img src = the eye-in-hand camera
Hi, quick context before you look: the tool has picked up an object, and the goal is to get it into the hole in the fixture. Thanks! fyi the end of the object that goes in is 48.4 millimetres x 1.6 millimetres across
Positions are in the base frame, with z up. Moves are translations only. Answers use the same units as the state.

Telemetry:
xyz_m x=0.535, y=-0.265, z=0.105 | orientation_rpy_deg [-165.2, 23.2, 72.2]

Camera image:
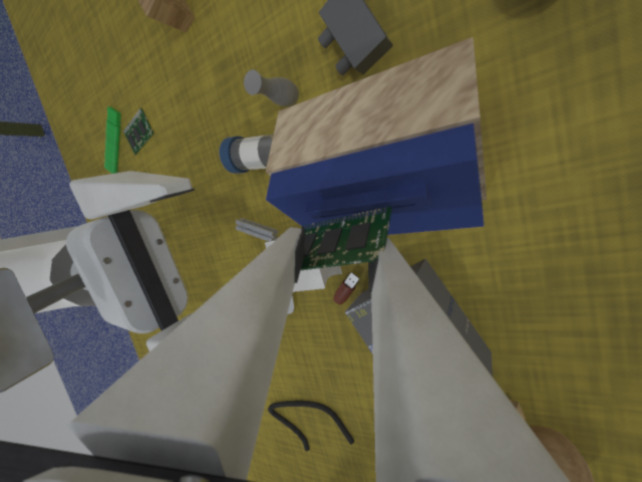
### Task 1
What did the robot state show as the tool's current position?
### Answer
x=0.535, y=-0.265, z=0.105
